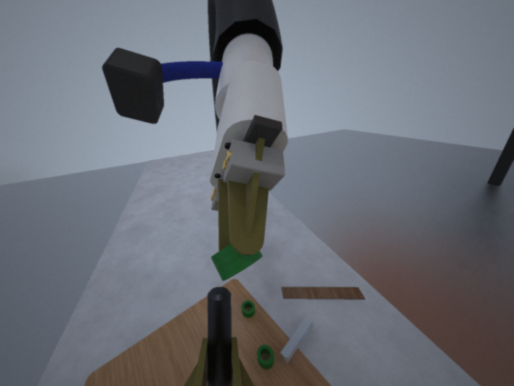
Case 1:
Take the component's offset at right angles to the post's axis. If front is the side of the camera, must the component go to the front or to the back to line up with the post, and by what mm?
To the front, 3 mm.
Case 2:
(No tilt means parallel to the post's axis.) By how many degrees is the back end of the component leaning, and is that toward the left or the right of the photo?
29°, toward the left.
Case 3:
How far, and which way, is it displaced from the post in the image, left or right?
12 mm right
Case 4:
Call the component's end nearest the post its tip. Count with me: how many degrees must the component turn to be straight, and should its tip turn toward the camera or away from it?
17 degrees, away from the camera.
